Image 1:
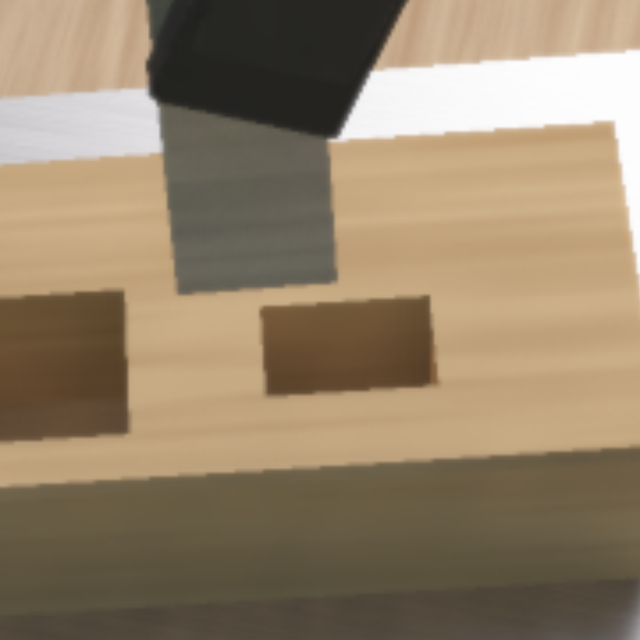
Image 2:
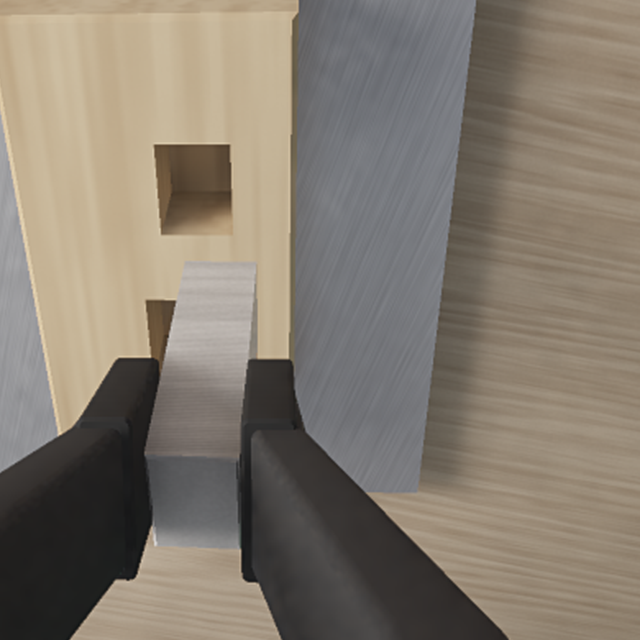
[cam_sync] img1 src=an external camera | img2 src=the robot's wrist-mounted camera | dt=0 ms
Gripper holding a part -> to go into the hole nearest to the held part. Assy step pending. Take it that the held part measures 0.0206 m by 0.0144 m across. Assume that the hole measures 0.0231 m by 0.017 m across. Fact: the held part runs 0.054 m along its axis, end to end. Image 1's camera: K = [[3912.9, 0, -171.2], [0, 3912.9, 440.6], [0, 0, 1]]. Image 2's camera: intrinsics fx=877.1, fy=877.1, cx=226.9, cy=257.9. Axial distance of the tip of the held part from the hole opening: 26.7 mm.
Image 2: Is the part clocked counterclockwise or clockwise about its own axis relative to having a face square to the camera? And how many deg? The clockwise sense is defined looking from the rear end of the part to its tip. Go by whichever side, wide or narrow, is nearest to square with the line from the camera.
counterclockwise, 8.3°
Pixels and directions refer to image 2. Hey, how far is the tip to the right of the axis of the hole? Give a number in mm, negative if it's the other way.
10
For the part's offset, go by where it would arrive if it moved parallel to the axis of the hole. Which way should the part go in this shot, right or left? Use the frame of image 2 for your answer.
It should go left.
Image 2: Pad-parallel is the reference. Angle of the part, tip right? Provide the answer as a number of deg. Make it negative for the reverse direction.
1.7
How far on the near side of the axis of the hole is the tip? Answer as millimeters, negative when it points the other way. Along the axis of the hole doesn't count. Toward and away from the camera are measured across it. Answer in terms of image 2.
-10
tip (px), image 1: [254, 253]
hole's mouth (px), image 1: [348, 345]
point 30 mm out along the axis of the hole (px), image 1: [341, 187]
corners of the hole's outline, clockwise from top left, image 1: [259, 306], [429, 295], [438, 385], [265, 396]
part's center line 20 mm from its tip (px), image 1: [245, 139]
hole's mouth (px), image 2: [194, 191]
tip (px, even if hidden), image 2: [222, 301]
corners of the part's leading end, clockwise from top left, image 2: [187, 261], [254, 262], [255, 339], [193, 338]
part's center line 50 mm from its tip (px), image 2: [197, 484]
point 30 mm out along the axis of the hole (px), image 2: [180, 262]
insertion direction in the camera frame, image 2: [0.06, -0.53, 0.85]
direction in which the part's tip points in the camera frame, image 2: [0.08, -0.54, 0.84]
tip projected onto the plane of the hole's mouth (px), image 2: [230, 236]
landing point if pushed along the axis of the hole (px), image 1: [263, 392]
